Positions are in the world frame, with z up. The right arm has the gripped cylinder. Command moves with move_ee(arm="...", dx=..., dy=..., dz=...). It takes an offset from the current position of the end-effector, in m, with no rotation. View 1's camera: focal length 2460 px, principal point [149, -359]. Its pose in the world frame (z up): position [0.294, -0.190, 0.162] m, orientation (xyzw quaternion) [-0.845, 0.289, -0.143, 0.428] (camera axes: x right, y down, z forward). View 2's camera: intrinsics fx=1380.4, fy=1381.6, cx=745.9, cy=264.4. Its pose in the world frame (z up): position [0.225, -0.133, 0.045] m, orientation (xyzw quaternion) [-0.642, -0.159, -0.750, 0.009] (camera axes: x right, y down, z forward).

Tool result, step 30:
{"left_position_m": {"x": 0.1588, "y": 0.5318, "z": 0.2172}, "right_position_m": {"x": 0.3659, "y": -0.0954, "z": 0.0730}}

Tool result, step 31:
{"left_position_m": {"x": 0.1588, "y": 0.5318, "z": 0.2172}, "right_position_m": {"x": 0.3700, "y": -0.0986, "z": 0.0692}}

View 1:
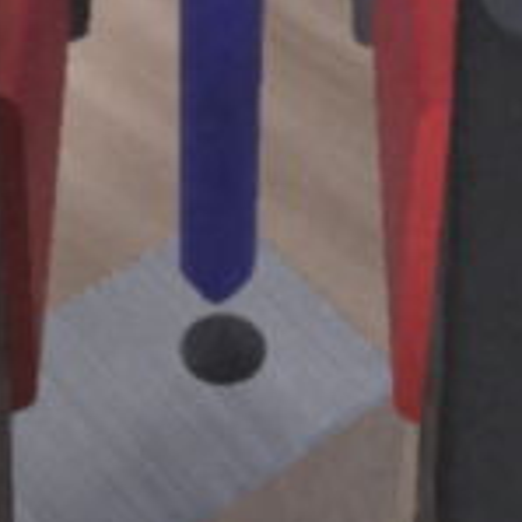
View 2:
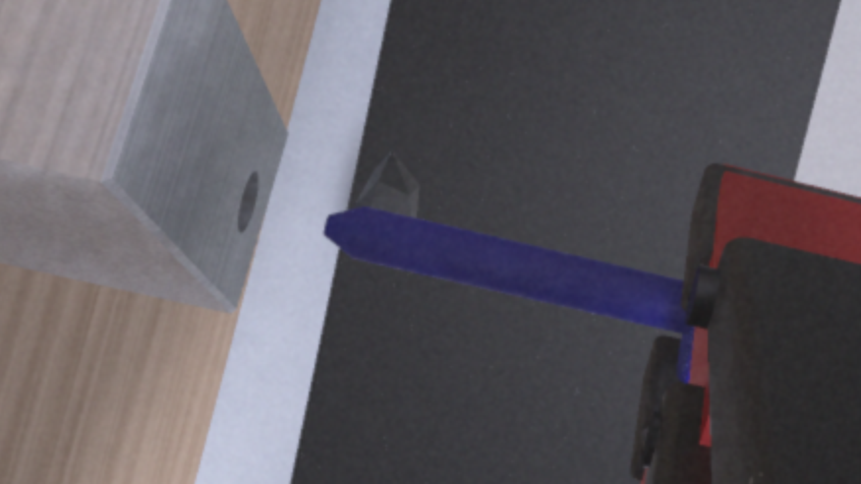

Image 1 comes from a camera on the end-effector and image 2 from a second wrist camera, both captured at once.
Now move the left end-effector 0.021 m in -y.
move_ee(arm="left", dx=0.0000, dy=-0.0210, dz=0.0000)
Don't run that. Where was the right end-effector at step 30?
{"x": 0.3659, "y": -0.0954, "z": 0.0730}
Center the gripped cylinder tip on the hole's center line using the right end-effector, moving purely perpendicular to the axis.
move_ee(arm="right", dx=0.0013, dy=0.0008, dz=0.0000)
